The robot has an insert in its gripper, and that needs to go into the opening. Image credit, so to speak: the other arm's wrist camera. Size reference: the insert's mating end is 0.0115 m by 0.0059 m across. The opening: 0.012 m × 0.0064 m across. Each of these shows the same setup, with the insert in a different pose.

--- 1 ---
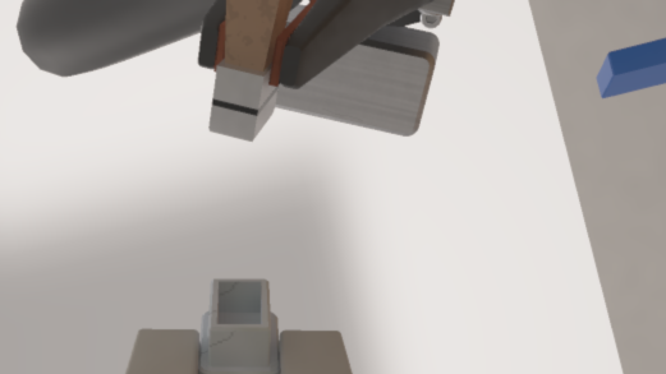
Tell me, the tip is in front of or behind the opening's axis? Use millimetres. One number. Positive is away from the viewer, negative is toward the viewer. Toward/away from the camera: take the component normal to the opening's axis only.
1.5
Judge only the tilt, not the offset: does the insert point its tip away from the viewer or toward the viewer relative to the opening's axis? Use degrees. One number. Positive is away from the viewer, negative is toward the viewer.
0
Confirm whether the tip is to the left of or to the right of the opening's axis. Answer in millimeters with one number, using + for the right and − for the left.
0.1
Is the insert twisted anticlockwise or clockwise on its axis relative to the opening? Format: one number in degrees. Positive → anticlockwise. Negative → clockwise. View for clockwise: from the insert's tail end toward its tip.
-15
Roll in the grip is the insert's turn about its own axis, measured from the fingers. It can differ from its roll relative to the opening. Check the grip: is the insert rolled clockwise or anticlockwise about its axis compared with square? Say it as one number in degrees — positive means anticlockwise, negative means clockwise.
0
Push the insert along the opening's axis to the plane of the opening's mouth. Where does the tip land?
(240, 296)
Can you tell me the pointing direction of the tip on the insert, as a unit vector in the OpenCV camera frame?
[-0.15, 0.81, 0.57]

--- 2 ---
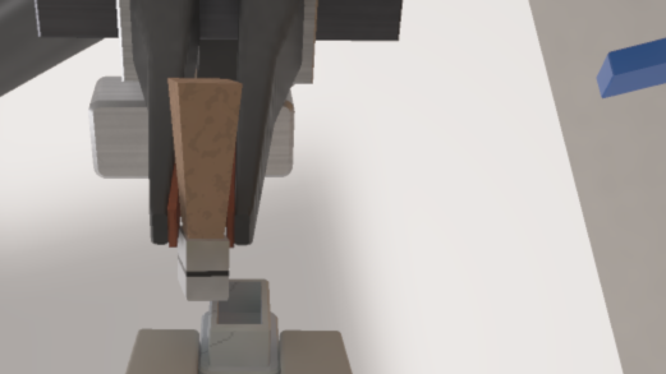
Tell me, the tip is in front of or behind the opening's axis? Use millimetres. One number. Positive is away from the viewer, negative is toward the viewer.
0.2
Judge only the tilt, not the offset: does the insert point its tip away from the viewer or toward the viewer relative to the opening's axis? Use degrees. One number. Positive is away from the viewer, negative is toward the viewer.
-15
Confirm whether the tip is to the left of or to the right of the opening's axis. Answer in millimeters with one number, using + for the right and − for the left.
-5.4
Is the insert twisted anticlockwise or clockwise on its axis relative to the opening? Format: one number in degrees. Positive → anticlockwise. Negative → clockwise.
9
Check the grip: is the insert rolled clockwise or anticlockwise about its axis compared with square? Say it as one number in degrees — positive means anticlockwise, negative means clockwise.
9
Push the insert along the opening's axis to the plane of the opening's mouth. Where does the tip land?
(202, 301)
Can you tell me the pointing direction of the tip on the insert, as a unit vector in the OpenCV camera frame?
[-0.02, 0.94, 0.33]

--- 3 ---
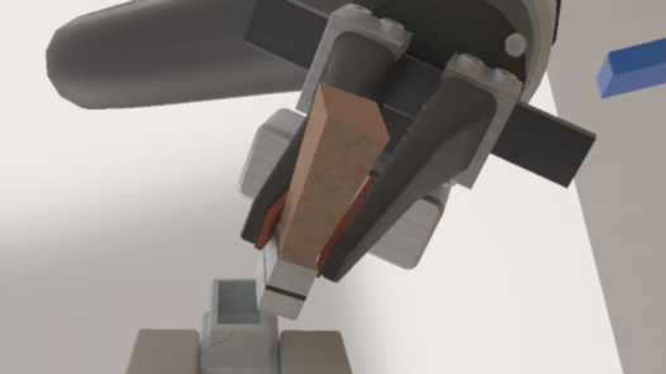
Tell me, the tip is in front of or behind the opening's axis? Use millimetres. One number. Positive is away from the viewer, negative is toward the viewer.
0.1
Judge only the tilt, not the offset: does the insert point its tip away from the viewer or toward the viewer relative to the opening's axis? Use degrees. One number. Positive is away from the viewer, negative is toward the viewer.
-1
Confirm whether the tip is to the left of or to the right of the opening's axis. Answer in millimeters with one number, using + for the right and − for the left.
5.0
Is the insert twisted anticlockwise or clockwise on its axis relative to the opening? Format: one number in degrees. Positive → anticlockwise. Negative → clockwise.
0
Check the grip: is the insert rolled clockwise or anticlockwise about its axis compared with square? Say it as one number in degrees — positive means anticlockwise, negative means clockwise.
19
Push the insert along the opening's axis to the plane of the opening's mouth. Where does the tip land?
(274, 302)
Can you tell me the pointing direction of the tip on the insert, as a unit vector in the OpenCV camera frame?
[-0.33, 0.78, 0.52]

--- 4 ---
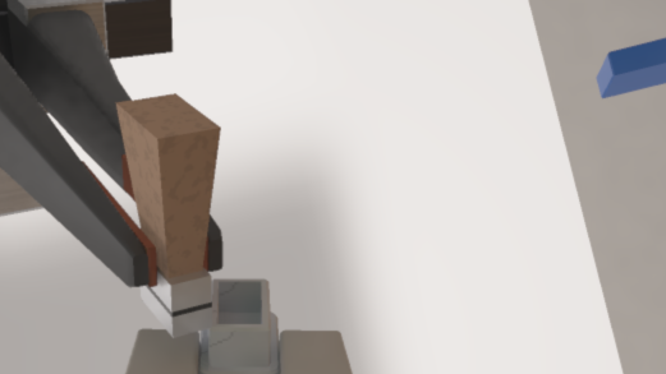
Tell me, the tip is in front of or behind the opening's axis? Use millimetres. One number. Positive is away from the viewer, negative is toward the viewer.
-3.5
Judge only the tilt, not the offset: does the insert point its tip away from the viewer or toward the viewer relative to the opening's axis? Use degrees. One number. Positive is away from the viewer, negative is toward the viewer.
0
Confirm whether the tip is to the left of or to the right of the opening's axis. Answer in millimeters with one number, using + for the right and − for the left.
-9.1
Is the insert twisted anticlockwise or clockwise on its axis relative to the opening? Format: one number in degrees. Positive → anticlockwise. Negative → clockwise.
27
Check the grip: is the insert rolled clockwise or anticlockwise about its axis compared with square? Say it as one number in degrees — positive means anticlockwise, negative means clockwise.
2
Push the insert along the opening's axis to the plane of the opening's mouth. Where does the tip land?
(175, 315)
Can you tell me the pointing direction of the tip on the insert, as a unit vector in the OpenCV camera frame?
[-0.01, 0.82, 0.58]

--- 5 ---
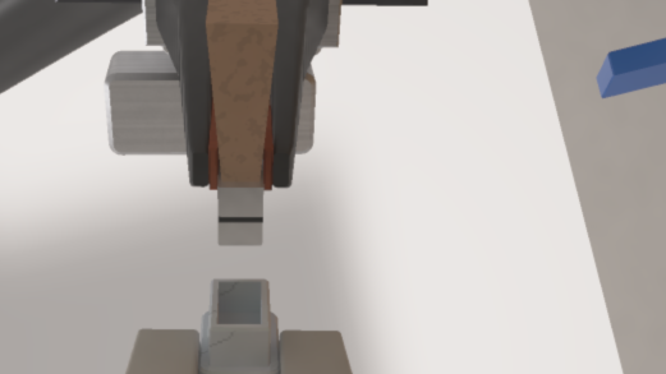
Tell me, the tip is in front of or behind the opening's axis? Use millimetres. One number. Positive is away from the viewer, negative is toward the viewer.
0.0
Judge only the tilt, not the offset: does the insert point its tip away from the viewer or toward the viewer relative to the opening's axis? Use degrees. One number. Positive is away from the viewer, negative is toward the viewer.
0
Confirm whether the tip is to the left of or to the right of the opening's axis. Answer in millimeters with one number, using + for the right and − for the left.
0.0
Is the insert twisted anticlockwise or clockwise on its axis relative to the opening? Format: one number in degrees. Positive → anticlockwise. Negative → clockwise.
0
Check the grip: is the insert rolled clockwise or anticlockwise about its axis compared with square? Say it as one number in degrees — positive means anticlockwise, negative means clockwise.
0
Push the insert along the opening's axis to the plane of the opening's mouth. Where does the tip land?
(239, 302)
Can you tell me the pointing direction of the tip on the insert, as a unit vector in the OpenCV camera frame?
[-0.01, 0.82, 0.57]
